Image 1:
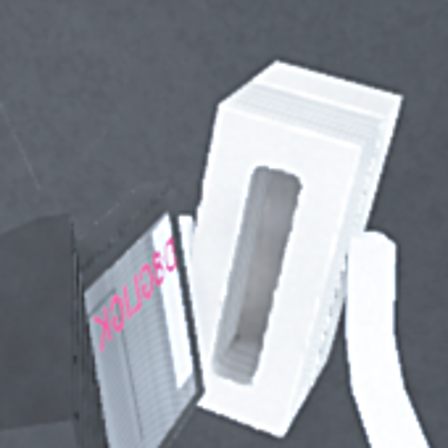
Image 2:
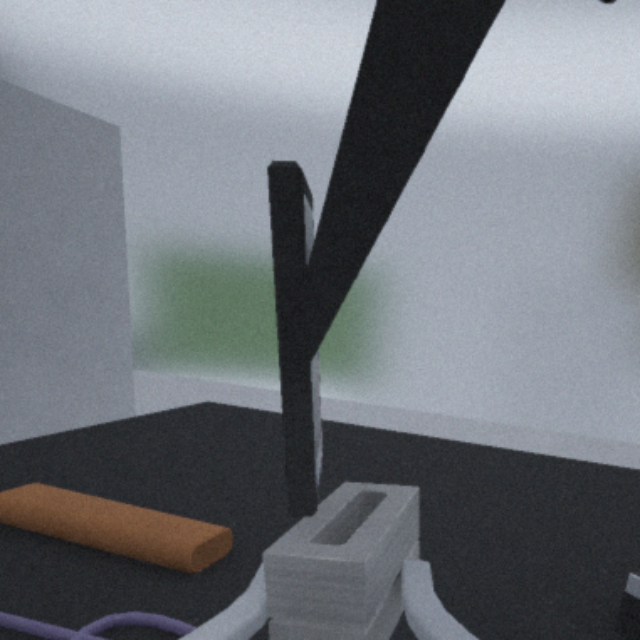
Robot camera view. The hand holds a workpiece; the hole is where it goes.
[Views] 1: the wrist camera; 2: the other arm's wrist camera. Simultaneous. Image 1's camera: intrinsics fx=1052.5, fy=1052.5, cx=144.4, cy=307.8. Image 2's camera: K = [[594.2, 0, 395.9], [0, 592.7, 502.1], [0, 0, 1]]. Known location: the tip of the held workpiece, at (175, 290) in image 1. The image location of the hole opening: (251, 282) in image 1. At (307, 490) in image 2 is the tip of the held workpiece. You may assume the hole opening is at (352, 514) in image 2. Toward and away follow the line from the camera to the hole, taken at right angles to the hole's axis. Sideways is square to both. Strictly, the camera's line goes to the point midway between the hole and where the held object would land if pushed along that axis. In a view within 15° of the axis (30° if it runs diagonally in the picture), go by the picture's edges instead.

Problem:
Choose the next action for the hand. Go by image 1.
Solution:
Roll the workpiece 18° clockwise, as seen from its rear end. Move the workpiece 9 mm to the right and 7 mm toward the viewer. Then slide it straight in.
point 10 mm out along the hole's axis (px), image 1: (231, 307)
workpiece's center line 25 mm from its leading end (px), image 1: (112, 365)
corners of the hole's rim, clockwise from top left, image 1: (252, 162), (303, 178), (251, 390), (206, 373)
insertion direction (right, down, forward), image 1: [0.41, -0.42, 0.81]
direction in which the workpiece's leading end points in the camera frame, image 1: [0.39, -0.45, 0.80]
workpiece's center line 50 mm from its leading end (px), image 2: (297, 277)
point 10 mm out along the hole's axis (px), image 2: (351, 476)
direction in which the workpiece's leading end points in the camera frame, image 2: [-0.01, 0.94, 0.35]
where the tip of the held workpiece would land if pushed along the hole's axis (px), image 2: (309, 514)
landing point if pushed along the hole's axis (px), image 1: (189, 275)

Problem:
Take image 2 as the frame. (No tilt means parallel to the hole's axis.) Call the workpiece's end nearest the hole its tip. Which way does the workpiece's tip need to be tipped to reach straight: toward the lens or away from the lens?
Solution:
Toward the lens, by 2°.

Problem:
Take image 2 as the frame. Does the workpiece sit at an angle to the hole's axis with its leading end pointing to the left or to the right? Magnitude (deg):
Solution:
0°
